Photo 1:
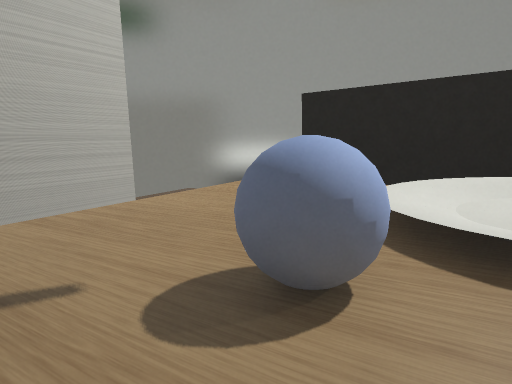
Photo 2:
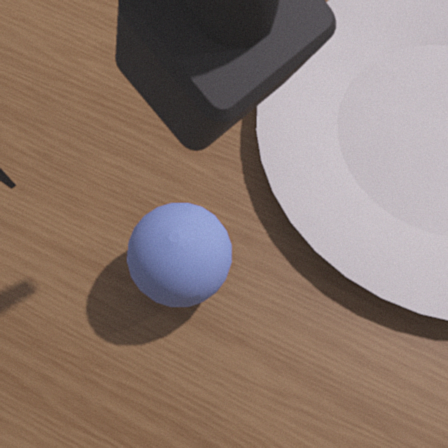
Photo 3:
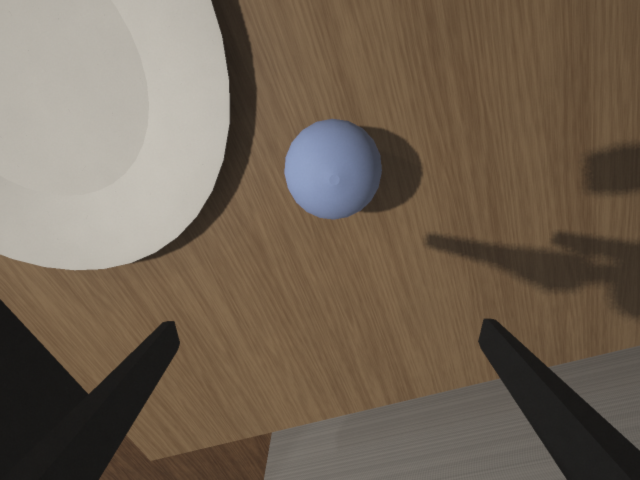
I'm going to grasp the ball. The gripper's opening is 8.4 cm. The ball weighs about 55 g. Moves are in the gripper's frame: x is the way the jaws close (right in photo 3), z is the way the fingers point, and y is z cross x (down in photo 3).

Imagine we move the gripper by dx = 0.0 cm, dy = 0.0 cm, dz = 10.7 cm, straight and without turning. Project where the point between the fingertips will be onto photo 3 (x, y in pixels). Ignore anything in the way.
(325, 215)

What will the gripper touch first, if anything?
Nothing
